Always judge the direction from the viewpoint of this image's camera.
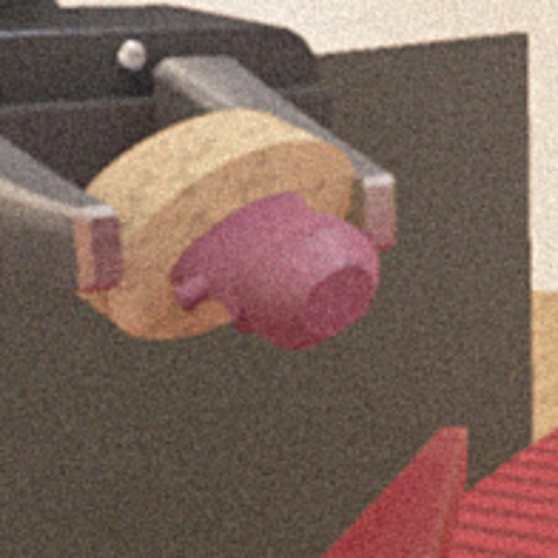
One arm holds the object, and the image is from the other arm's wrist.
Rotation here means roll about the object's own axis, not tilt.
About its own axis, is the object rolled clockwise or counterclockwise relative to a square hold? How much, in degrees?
26 deg counterclockwise
